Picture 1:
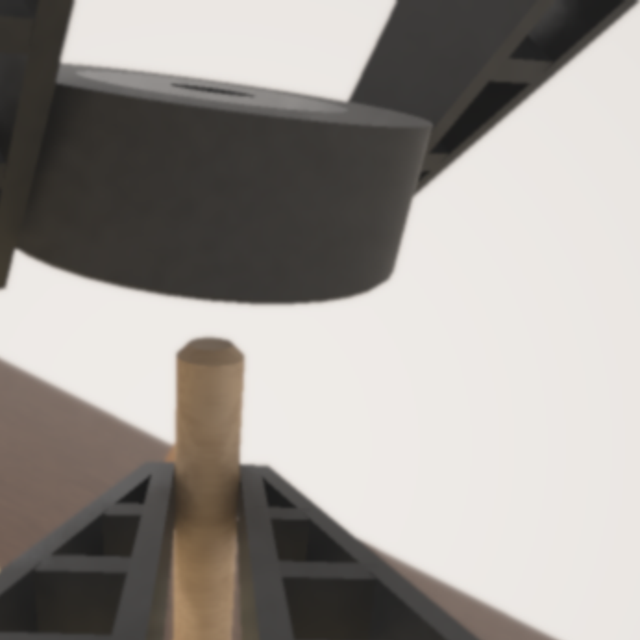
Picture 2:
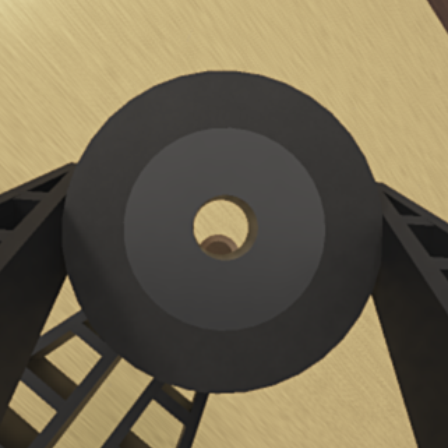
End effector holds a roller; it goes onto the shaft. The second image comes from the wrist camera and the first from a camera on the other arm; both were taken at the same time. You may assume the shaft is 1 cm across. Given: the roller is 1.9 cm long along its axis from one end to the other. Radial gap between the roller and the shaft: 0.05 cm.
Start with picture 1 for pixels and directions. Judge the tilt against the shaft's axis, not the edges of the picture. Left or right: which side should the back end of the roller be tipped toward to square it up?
Left
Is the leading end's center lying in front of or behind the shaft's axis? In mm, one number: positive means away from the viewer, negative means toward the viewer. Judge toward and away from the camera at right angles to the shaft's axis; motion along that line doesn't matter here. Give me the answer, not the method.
4
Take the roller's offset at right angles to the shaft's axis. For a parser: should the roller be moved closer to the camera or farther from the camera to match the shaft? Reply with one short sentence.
It should be moved closer to the camera.
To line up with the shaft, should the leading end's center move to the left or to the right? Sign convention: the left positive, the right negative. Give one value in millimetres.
-2
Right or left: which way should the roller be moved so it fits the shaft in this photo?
right
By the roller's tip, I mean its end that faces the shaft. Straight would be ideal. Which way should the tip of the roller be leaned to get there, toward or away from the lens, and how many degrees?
Toward the lens, 5°
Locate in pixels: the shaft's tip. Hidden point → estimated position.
[210, 343]
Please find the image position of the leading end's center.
[195, 238]
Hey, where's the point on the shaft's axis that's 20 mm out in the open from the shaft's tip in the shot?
[215, 193]
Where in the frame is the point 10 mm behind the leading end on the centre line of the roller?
[204, 162]
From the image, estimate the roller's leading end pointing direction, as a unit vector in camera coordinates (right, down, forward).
[-0.12, 0.86, 0.49]
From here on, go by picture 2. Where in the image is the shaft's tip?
[218, 255]
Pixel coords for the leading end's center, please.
[220, 227]
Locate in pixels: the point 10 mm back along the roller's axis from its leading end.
[223, 227]
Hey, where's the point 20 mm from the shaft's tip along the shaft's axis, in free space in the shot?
[219, 247]
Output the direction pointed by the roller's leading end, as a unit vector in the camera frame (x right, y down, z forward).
[-0.06, 0.10, 0.99]
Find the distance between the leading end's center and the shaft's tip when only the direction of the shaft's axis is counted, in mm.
14
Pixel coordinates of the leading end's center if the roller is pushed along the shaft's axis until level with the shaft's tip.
[220, 235]
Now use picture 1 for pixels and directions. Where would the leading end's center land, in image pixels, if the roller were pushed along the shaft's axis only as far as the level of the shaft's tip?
[194, 335]
